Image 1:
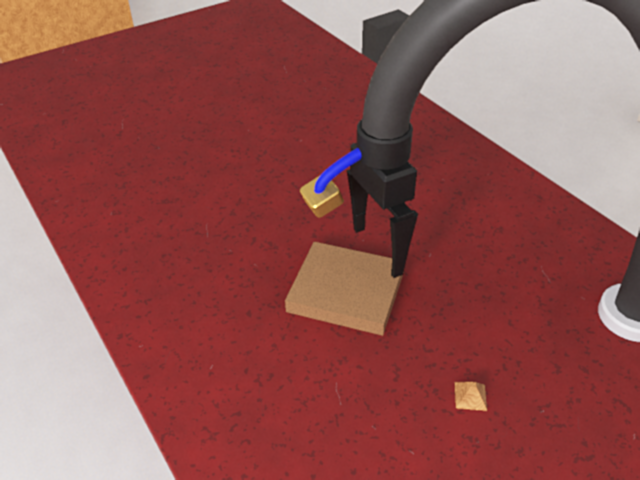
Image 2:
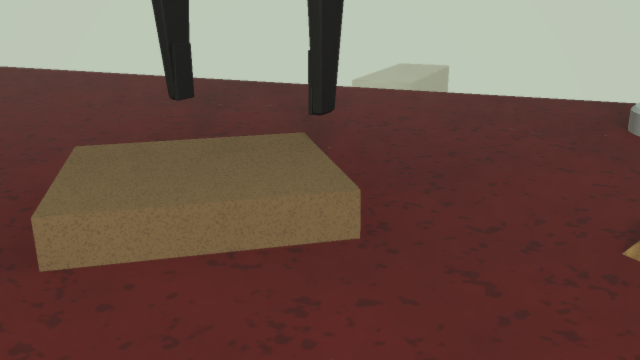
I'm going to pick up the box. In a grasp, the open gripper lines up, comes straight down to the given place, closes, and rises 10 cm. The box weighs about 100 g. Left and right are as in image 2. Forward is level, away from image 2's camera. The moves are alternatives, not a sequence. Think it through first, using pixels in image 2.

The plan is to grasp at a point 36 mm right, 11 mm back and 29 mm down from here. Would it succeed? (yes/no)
Open fingertips: [242, 147] and [381, 168]
Their height above the table: 17 mm
Way in: a finger hits the box at [234, 139].
Answer: no

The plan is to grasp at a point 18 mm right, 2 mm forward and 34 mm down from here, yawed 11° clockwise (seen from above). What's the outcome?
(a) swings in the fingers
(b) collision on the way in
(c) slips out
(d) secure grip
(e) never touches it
Open fingertips: [228, 146] and [339, 172]
Their height above the table: 12 mm
Way in: clear.
The fingers overlap it by 11 mm from their tips.
They meet a corner or a slope.
That's too steep for friction to hold.
Answer: c
